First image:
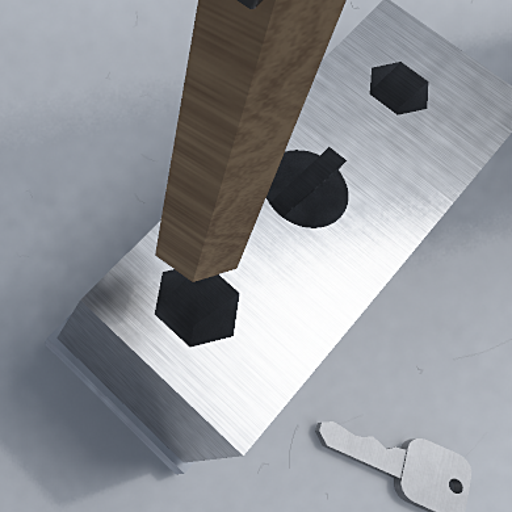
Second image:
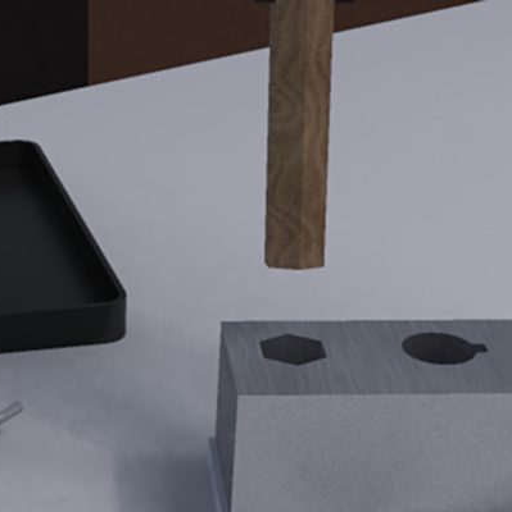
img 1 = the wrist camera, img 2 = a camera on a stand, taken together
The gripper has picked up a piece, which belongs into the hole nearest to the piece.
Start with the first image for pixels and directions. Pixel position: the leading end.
(198, 242)
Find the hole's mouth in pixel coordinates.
(197, 303)
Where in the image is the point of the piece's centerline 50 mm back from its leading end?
(246, 65)
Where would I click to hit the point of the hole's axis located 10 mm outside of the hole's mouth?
(212, 291)
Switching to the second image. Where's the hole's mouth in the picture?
(292, 349)
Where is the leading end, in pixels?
(293, 264)
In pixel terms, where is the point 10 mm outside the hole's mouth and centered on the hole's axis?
(295, 318)
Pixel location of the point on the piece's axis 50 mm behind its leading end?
(299, 85)
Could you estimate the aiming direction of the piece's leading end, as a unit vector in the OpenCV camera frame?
[0.00, 0.95, 0.31]
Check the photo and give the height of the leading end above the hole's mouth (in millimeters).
22 mm
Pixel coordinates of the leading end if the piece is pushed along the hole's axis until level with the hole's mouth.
(288, 335)
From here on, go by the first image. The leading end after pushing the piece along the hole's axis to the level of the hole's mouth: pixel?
(166, 275)
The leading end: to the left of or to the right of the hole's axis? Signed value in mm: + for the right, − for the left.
-7
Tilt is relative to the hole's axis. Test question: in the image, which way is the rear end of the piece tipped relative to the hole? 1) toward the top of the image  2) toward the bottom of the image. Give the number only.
1
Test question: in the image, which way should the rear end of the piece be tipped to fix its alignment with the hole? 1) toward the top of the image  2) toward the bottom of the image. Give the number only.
2
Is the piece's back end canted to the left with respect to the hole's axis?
Yes
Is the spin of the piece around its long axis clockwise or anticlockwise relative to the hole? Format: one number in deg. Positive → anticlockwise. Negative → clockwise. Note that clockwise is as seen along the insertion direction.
1
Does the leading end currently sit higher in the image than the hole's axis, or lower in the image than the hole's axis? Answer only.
Higher
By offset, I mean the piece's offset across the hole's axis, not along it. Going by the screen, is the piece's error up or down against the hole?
The error is up on the screen.
